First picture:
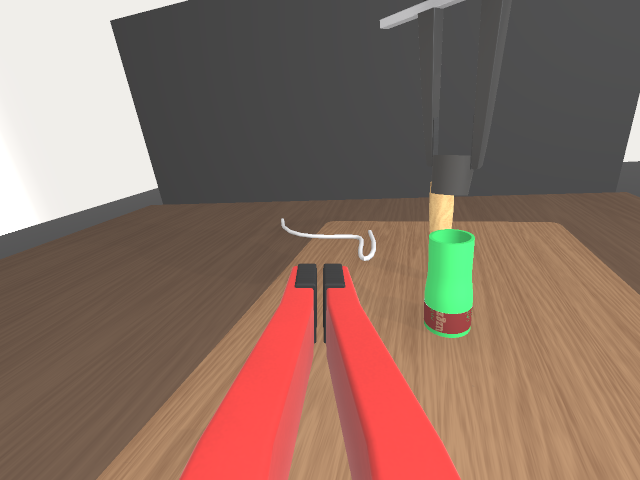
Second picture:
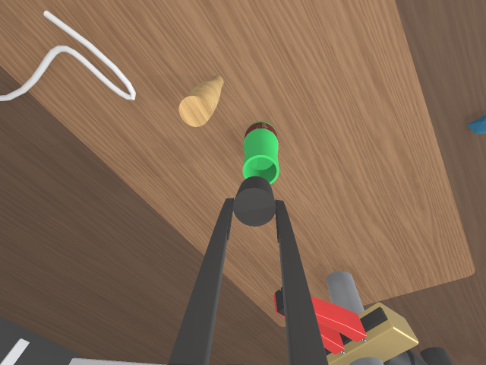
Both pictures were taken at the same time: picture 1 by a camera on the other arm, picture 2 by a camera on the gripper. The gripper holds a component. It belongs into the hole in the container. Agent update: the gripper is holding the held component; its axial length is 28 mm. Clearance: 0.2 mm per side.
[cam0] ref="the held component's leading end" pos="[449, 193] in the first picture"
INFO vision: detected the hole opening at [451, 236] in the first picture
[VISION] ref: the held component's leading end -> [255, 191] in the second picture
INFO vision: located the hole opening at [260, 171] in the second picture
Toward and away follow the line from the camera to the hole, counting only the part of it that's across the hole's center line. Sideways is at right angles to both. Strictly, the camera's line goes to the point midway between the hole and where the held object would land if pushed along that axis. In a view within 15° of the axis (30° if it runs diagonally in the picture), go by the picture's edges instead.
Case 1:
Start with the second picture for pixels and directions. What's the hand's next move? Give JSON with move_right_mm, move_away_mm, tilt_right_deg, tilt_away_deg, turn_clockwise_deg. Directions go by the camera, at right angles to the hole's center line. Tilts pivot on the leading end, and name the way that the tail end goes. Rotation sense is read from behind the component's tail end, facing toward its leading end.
{"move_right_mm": 4.2, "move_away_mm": 0.9, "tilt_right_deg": 1, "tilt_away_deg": 11, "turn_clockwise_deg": 0}
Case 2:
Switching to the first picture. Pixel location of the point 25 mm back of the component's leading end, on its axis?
[453, 160]
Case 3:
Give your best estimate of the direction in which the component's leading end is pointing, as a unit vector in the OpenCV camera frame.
[-0.04, 0.97, 0.24]
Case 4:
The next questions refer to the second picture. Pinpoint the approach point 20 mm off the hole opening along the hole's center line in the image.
[260, 183]
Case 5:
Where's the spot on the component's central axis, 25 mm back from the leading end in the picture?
[254, 205]
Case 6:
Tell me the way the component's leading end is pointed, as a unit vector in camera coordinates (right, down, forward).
[0.08, -0.37, 0.93]
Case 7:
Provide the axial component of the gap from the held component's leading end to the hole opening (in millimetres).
34.1 mm
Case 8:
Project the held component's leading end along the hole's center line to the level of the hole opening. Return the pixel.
[256, 170]
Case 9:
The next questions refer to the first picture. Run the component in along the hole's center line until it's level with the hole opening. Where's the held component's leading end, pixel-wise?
[447, 234]
